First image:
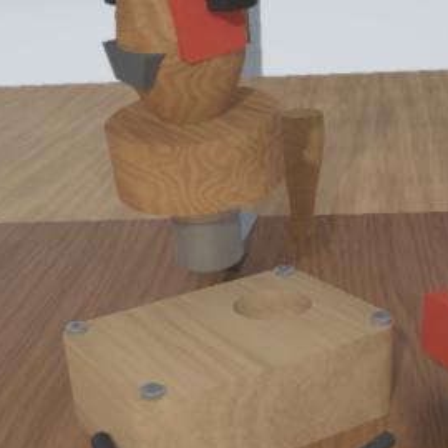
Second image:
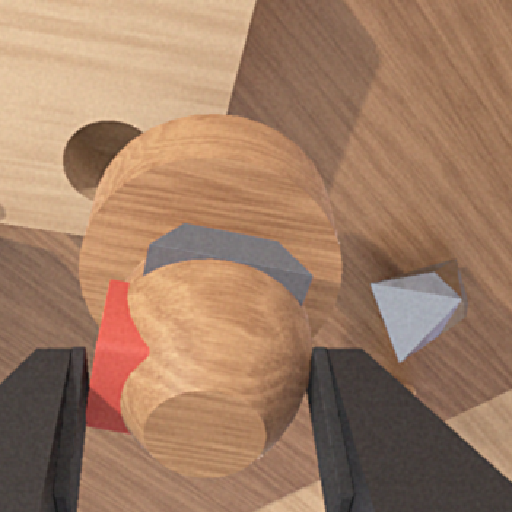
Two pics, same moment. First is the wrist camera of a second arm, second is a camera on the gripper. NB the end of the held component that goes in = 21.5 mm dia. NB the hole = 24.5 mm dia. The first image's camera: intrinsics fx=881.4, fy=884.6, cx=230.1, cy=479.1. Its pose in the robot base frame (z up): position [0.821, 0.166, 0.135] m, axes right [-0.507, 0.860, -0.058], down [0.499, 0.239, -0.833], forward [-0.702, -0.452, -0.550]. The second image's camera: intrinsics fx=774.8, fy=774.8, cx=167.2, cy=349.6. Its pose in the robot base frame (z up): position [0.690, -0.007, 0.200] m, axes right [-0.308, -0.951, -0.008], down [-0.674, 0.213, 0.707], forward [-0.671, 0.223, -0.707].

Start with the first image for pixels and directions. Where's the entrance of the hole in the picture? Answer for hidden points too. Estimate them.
(272, 304)
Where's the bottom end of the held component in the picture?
(210, 257)
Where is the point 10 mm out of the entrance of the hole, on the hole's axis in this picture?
(271, 273)
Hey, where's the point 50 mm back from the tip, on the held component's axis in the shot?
(189, 94)
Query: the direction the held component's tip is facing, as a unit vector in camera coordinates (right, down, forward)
[0.11, 0.76, 0.64]
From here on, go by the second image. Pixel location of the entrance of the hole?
(111, 164)
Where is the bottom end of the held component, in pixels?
(211, 176)
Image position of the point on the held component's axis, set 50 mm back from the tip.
(208, 295)
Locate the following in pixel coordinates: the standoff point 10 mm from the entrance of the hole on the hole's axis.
(108, 186)
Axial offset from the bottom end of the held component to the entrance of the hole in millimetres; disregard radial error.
10.3 mm
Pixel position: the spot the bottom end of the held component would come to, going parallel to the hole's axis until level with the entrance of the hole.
(210, 154)
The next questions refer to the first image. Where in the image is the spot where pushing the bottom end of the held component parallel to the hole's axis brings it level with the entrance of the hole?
(213, 287)
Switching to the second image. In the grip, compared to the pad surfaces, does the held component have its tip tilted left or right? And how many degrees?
Right, 3°
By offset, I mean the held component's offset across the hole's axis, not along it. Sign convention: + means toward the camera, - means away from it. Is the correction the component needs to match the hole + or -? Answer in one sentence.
The correction is -.
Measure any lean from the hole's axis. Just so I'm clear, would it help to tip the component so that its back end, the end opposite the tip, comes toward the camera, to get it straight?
No
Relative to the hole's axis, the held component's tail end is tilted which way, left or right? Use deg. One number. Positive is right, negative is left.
-3
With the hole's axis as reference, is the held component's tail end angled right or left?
Left
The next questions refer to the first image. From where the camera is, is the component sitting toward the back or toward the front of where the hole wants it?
back
